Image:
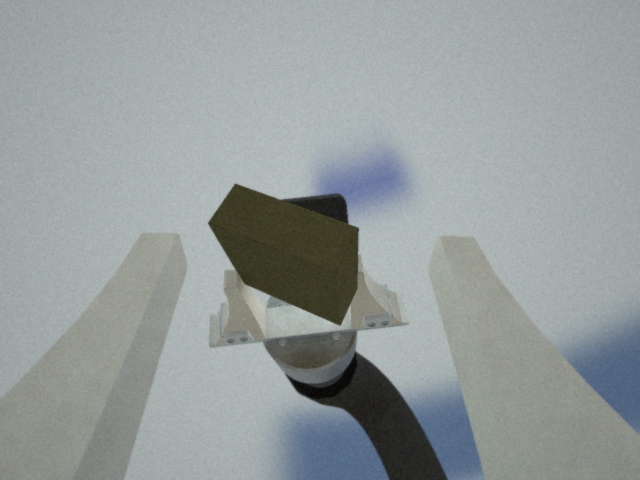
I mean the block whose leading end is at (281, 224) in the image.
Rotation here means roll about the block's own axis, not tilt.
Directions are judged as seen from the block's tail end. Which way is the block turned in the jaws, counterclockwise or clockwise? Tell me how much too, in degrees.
counterclockwise, 31°

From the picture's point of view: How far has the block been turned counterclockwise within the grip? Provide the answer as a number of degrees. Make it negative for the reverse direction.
-31

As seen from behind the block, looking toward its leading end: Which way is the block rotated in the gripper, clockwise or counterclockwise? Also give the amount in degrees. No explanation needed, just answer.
counterclockwise, 31°

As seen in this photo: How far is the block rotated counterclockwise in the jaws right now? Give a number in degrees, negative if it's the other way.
-31
